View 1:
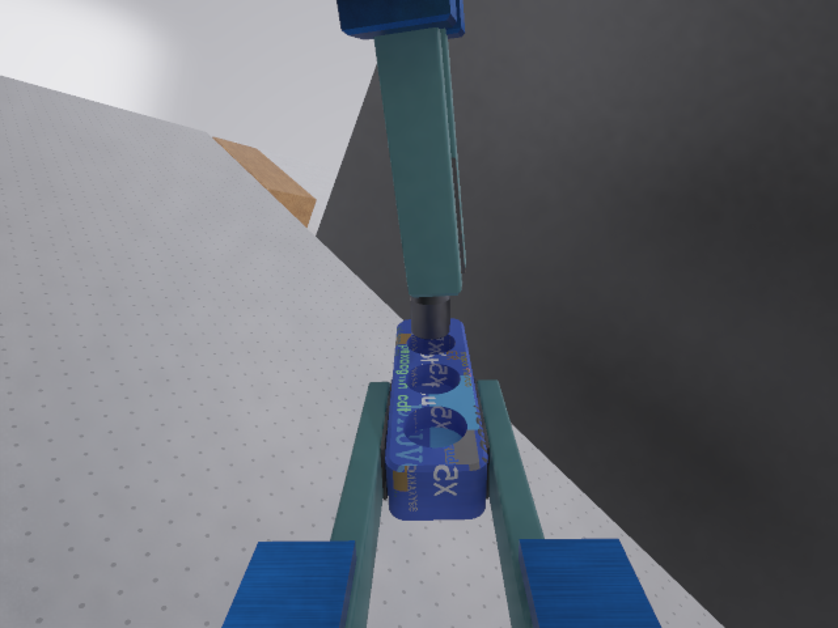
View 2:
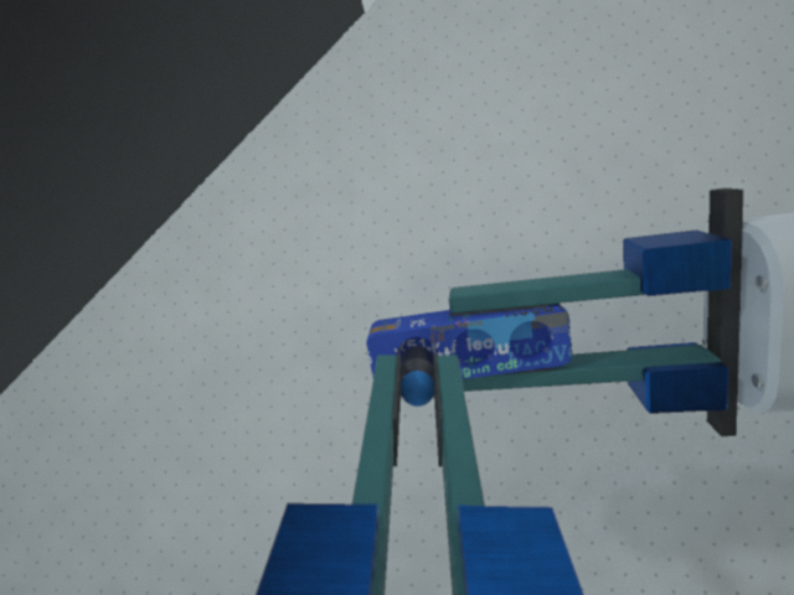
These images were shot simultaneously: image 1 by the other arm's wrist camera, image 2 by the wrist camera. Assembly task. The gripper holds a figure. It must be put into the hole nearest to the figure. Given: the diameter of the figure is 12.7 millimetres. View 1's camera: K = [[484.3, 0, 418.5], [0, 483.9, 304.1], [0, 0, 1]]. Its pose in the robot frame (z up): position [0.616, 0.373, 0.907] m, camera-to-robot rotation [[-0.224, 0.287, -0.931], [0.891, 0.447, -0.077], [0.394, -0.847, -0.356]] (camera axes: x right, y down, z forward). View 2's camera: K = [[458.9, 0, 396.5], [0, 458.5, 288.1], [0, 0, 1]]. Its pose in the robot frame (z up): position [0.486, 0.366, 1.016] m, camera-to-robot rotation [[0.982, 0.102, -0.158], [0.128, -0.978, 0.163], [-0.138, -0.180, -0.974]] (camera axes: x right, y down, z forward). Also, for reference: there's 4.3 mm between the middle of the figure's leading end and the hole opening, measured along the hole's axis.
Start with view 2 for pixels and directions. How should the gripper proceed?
It's lined up and straight, so guide it straight in.

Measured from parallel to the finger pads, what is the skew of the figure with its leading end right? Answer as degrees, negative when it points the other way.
0
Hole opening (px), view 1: [431, 342]
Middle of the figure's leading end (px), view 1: [430, 331]
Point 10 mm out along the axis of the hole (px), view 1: [430, 315]
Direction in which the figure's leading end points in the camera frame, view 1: [0.03, 0.91, 0.42]
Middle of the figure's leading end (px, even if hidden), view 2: [417, 361]
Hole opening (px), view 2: [417, 356]
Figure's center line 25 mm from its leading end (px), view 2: [417, 392]
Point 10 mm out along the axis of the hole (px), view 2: [417, 367]
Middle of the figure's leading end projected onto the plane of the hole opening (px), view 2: [417, 357]
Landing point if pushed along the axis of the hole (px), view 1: [430, 342]
